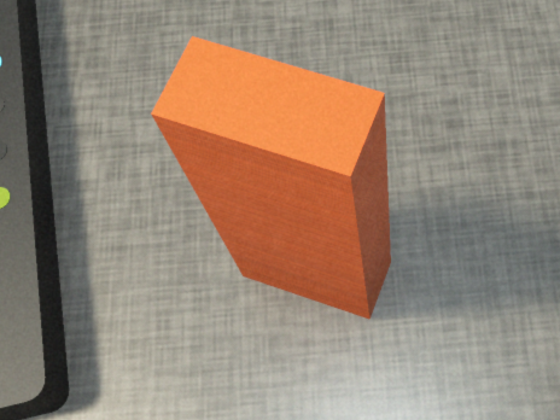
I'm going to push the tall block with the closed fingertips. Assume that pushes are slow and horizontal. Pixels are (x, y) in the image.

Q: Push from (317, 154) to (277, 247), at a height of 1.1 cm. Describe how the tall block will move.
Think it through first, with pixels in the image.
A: In the image, it goes mostly down.
The center of mass is at (298, 205). Projected to the push's height, it's at (313, 257).
The push's line passes left of the center of mass.
Pushing down, left of the center of mass, turns it counterclockwise.
Answer: It slides, and turns counterclockwise by about 40° (seen from above).
